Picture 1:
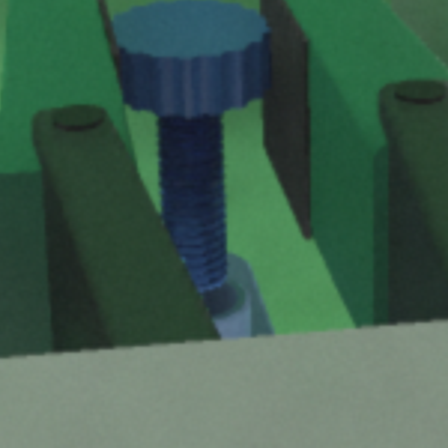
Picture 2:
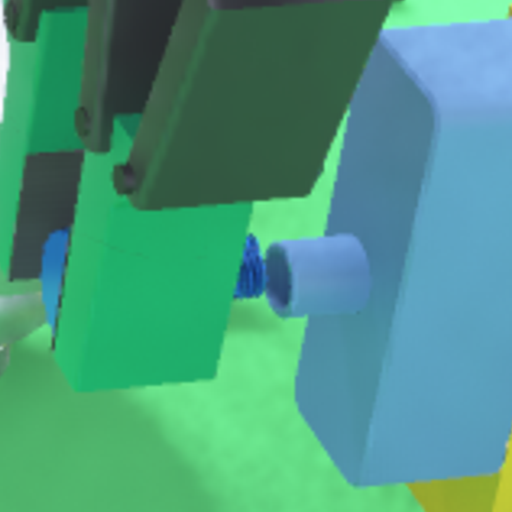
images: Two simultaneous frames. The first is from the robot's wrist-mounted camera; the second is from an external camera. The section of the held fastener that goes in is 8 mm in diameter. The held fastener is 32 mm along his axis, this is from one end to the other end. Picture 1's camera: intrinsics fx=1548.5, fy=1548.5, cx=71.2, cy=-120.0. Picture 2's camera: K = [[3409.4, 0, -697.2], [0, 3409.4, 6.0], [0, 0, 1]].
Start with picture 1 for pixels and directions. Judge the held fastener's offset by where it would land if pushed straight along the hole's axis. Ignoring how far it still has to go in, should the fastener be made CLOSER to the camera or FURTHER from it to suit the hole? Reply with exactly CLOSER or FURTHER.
FURTHER

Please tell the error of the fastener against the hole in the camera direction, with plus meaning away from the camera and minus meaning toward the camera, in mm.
-2.4 mm
